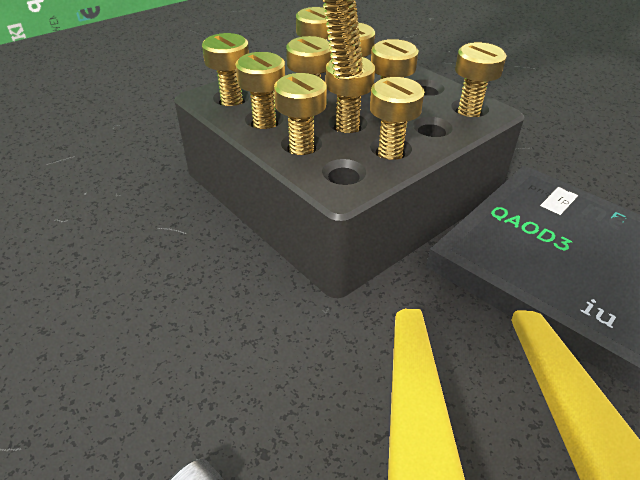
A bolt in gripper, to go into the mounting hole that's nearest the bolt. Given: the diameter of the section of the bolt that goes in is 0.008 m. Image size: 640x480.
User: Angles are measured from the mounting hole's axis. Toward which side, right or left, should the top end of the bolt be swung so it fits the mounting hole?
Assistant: right
